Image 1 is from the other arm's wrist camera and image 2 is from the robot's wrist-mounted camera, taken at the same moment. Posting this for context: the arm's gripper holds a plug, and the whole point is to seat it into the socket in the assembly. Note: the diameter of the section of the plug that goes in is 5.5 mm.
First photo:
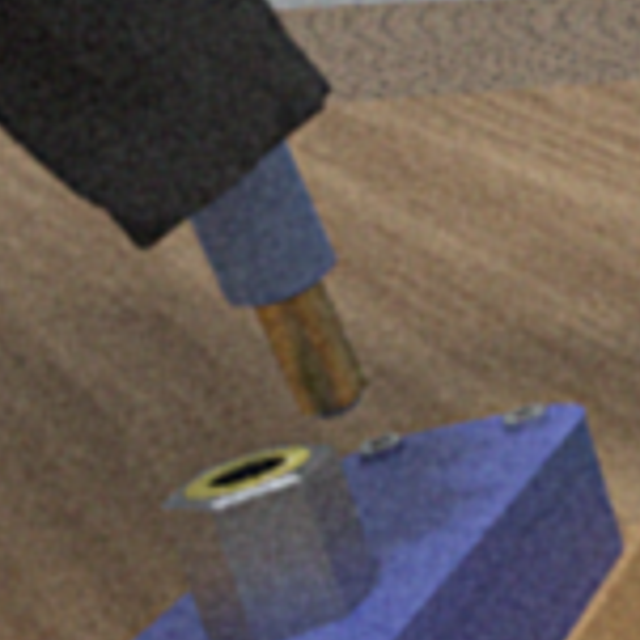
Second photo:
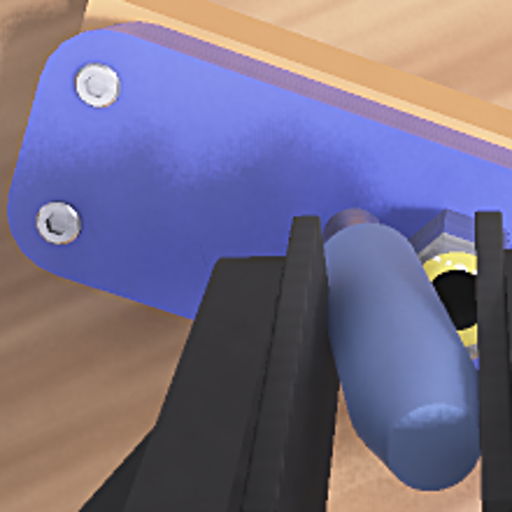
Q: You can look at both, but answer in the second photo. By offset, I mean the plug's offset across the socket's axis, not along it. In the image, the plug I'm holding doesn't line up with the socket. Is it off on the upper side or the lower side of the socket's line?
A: upper
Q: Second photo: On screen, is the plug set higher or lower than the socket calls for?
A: higher
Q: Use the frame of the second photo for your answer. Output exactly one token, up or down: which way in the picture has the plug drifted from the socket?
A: up
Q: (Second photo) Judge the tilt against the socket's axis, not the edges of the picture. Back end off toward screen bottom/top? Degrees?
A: Toward screen bottom, 4°
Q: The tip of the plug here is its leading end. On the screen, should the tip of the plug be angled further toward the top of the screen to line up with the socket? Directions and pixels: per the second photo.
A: No
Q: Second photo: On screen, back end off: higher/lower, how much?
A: Lower, 4°
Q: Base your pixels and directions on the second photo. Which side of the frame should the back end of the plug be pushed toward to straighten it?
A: Left
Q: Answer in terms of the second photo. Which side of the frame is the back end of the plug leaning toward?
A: Right
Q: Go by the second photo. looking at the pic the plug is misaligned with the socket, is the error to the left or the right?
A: to the left
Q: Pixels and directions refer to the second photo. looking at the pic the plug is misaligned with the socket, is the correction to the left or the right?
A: to the right
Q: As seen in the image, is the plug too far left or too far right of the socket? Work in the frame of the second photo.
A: Too far left
